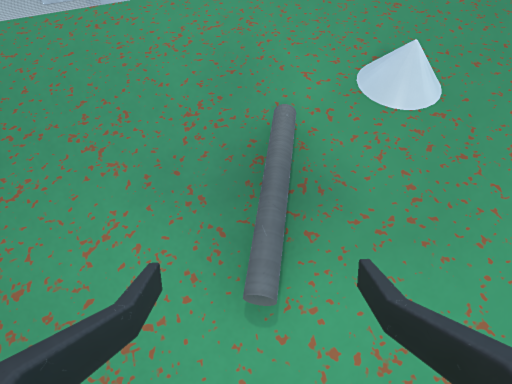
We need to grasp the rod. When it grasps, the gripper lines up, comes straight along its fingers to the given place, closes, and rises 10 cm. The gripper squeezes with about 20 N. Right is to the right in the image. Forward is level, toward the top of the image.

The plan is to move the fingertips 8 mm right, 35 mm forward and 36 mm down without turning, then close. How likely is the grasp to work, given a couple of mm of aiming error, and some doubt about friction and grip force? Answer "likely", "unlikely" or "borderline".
borderline
